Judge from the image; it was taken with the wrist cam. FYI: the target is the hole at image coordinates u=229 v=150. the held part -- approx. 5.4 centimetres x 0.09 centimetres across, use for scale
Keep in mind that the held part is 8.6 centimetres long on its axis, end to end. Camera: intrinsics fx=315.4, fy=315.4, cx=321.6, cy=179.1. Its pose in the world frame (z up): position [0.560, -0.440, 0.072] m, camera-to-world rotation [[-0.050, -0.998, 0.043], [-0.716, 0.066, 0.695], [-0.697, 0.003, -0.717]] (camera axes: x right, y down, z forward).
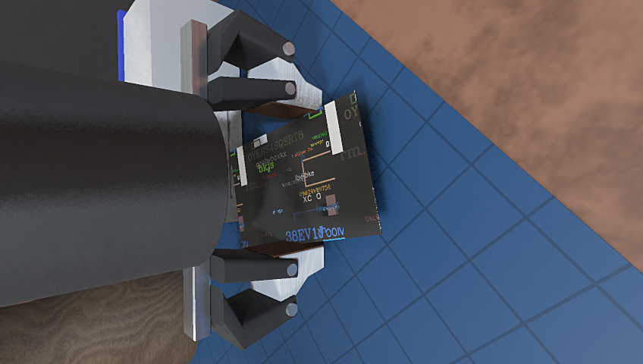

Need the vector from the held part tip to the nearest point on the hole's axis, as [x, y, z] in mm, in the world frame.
[28.4, 0.0, -3.0]
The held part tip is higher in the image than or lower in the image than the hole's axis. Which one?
Lower
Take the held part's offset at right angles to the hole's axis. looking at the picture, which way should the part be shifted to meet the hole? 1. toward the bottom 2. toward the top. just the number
2
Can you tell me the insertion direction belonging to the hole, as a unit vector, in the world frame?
[0.00, 1.00, 0.00]
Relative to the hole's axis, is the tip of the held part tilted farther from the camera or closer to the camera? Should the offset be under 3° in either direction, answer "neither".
Closer
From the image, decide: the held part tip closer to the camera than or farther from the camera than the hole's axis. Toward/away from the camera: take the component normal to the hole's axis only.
Closer
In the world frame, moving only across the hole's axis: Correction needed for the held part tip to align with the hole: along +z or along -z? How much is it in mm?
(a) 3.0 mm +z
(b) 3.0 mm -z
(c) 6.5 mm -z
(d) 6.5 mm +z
b
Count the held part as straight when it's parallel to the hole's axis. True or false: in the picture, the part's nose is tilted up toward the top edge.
False
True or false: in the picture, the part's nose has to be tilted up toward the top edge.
True
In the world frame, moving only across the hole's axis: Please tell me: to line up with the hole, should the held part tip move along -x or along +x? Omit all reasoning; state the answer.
+x
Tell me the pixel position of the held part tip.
(236, 199)
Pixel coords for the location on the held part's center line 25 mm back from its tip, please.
(265, 191)
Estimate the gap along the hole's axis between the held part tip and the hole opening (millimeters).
10.6
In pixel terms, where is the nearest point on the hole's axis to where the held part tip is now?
(239, 148)
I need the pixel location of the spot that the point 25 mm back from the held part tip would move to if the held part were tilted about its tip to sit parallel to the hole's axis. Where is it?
(263, 198)
